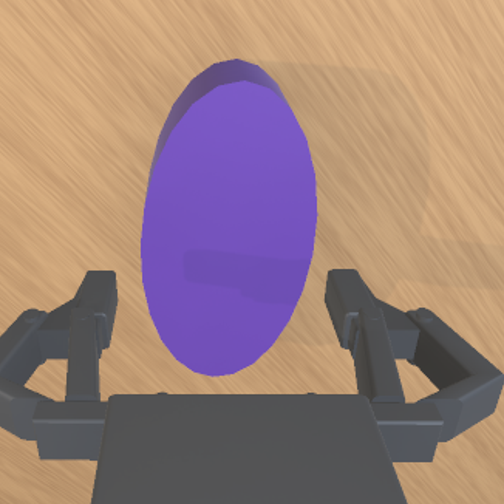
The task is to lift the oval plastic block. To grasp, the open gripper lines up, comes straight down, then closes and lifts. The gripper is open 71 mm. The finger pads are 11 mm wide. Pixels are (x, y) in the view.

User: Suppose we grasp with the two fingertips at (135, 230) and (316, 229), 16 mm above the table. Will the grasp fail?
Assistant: No.
